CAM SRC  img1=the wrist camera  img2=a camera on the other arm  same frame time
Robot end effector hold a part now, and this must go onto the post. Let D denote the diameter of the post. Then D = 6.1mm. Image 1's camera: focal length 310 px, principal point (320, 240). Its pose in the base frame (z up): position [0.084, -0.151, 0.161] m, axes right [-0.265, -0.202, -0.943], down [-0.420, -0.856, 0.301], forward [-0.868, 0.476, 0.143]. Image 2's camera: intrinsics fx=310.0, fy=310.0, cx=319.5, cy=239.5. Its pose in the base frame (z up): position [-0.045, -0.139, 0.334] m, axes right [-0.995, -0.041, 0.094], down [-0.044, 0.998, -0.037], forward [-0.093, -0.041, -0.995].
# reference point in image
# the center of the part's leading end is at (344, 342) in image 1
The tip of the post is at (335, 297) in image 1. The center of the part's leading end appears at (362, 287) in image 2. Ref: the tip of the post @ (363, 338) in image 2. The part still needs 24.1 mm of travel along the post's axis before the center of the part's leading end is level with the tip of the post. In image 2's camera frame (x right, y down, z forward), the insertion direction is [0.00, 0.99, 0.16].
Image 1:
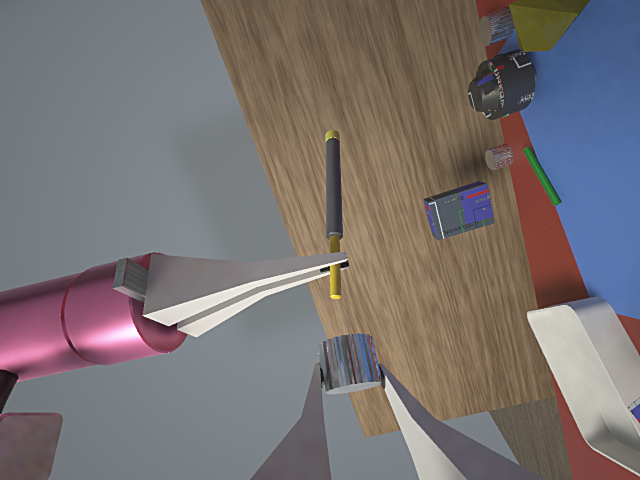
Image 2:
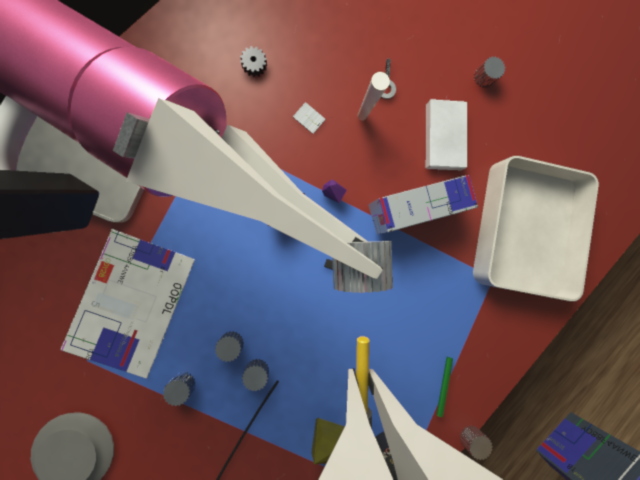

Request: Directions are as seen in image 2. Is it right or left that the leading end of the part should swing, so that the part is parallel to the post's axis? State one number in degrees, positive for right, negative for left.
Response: -3
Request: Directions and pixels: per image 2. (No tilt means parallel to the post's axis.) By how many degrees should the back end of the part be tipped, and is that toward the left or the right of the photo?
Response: 3°, toward the right.
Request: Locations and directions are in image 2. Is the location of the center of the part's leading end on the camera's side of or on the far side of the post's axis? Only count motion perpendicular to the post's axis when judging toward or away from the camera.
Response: far side
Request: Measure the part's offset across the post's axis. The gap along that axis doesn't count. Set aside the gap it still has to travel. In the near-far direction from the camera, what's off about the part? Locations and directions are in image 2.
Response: It's too far from the camera.
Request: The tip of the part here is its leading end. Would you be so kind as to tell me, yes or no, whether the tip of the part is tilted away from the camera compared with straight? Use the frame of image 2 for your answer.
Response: No
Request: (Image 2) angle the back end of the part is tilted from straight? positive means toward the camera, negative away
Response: -9°
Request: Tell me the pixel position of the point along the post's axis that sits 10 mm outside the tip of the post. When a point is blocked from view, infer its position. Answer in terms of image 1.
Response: (336, 315)
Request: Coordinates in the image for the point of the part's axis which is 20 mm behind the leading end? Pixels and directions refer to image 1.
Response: (352, 384)
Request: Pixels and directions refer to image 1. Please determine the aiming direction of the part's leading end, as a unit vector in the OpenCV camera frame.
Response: [-0.15, -0.83, 0.54]
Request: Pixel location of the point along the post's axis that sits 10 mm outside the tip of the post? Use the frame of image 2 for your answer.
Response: (363, 319)
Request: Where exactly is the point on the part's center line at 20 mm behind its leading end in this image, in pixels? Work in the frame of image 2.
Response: (361, 245)
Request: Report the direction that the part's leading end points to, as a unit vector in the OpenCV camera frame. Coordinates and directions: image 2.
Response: [0.04, 1.00, 0.00]
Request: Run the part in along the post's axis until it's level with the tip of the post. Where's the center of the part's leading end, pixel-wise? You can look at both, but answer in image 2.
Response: (361, 334)
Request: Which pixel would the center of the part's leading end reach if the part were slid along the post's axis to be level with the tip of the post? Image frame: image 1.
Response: (343, 297)
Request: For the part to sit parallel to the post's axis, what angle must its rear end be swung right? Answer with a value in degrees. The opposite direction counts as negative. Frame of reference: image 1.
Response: -9
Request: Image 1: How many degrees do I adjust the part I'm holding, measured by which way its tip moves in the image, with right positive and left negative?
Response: 9°
